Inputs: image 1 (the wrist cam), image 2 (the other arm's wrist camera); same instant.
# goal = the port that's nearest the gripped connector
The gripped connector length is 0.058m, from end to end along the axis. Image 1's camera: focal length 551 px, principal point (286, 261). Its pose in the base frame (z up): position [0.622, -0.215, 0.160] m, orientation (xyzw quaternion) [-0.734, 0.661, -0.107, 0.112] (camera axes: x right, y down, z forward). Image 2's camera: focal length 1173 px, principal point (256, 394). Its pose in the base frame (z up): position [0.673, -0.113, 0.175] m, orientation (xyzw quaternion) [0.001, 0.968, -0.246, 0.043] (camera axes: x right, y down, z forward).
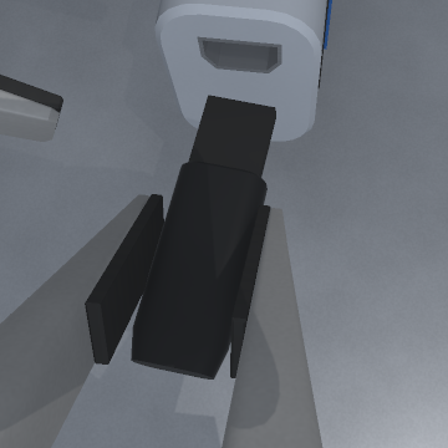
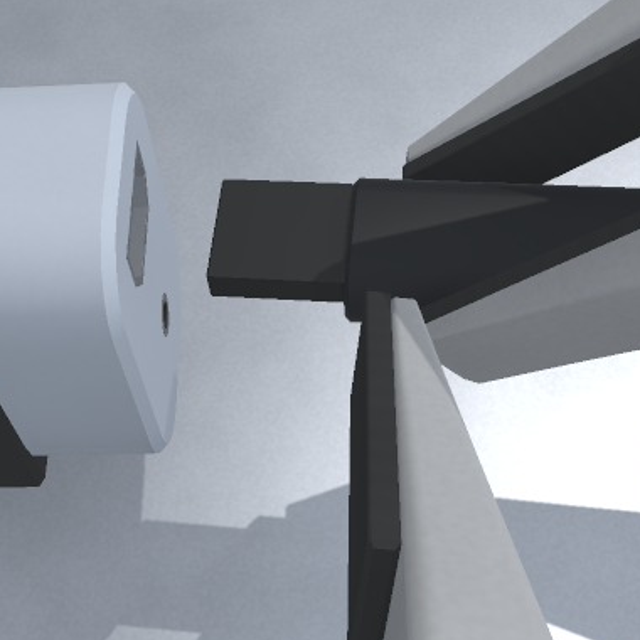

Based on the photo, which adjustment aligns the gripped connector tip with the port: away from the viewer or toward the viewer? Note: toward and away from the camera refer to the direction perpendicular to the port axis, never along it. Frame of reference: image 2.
Toward
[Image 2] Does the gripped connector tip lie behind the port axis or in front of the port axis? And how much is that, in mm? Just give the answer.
6.0 mm behind
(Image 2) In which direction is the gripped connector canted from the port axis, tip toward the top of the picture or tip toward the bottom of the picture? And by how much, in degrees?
4.3 degrees up
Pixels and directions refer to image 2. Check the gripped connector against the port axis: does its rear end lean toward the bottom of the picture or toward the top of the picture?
Down
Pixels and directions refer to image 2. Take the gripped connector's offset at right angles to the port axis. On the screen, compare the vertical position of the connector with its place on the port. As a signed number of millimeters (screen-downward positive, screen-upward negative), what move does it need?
-3.0 mm
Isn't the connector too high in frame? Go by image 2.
No
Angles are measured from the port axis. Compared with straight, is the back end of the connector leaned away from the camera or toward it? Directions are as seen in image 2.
Toward the camera
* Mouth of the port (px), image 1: (241, 56)
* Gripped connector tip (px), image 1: (243, 110)
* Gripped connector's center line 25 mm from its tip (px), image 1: (215, 212)
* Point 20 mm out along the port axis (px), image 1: (228, 138)
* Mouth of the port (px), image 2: (138, 222)
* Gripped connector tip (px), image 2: (217, 243)
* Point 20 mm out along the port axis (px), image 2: (303, 216)
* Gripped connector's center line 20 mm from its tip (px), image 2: (376, 250)
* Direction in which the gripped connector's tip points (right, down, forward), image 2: [-0.99, -0.06, 0.14]
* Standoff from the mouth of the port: 8.8 mm
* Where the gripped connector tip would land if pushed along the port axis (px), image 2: (148, 245)
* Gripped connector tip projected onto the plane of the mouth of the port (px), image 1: (248, 76)
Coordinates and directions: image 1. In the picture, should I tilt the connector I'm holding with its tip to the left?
Yes
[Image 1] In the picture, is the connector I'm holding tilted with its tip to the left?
No
